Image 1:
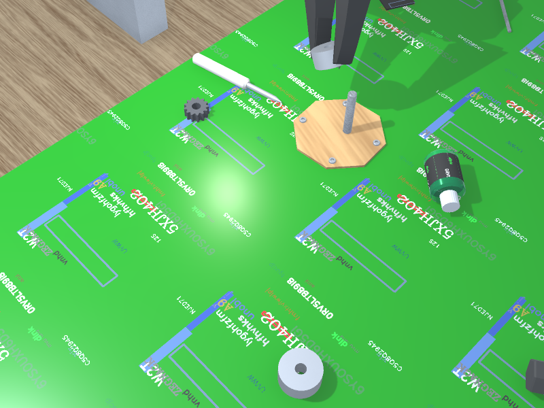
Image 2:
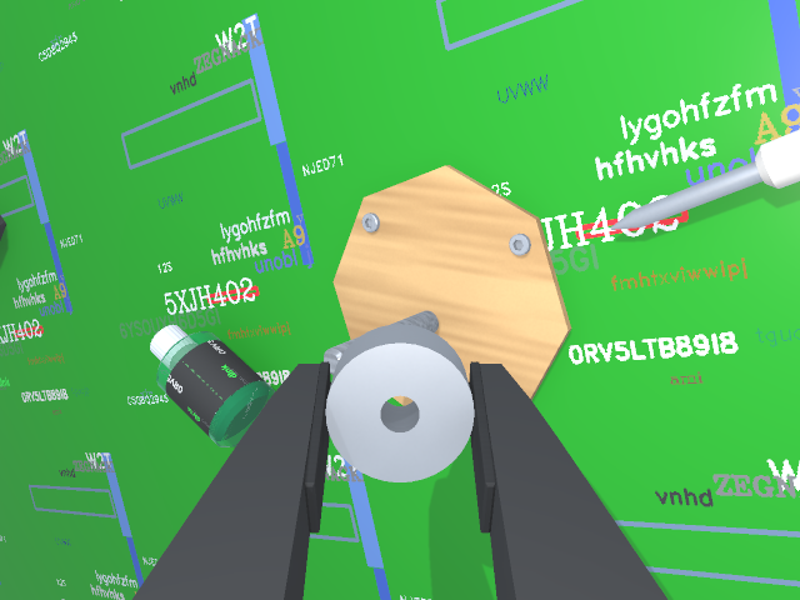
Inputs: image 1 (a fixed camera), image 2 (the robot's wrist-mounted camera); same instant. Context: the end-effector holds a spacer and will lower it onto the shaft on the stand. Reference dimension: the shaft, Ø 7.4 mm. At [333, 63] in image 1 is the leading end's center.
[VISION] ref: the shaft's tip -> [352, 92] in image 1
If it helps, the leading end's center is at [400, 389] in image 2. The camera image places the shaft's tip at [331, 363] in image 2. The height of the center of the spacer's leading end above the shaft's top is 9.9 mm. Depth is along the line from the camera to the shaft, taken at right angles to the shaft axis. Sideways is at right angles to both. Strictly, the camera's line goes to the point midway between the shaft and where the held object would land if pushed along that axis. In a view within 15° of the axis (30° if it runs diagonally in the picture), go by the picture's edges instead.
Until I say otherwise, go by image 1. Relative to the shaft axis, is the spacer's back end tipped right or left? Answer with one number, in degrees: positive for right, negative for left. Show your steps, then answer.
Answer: Leading end at [333, 63]
10 mm back along its center line: [330, 51]
If it were straight, that would be at [334, 54]
The difference has a component of 4.4 px left
At about 1.23 px/mm, that's 4.4 / 1.23 = 3.6 mm
Its back end leans asin(3.6 / 10) = 21° that way, so its leading end points right
=> -21
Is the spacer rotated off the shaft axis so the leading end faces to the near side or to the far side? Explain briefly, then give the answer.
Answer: If it were straight, the spacer would be seen about 47° from end-on
It's seen about 76° from end-on
Its back end leans 76 - 47 = 29° to the far side, so its leading end points to the near side
=> Near side
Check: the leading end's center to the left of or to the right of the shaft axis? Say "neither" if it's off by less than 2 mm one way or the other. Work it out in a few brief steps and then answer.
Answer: Leading end at [333, 63], shaft at [352, 92]
Gap along the axis ≈ 9.9 mm
Pushed straight on, it lands at [332, 72]
Its miss has a component of 22.9 px left
Scale that way ≈ 1.21 px/mm
Offset = 22.9 / 1.21 = 18.9 mm
=> Left
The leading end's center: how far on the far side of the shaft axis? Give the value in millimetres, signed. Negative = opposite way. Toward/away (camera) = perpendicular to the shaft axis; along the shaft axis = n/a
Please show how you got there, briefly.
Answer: Image 1: leading end at [333, 63], shaft at [352, 92]
Image 2: leading end at [400, 389], shaft at [331, 363]
Let g be the gap along the axis, d the offset away from image 1's camera, and s the offset to the right in image 1
s ≈ -18.9 mm
In image 1 it looks 21.5 mm out along the axis: 0.71 g + 0.71 d + 0.02 s = 21.5
In image 2 it looks -11.9 mm out along the axis: 0.69 g - 0.29 d + 0.66 s = -11.9
Solving: g = 9.7 mm, d = 21.1 mm
=> 21.1
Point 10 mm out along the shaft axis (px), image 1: [354, 84]
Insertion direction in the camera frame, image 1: [-0.01, 0.58, 0.81]
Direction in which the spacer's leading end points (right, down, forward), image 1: [0.28, 0.88, 0.39]
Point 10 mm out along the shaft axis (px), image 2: [305, 374]
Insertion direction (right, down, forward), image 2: [0.57, -0.20, 0.80]
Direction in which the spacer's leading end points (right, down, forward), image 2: [0.00, -0.23, 0.97]
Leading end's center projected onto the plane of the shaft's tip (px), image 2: [423, 377]
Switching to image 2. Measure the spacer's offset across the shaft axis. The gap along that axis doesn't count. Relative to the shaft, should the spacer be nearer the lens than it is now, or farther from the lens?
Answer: Farther
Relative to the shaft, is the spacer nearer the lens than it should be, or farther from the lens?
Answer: Nearer
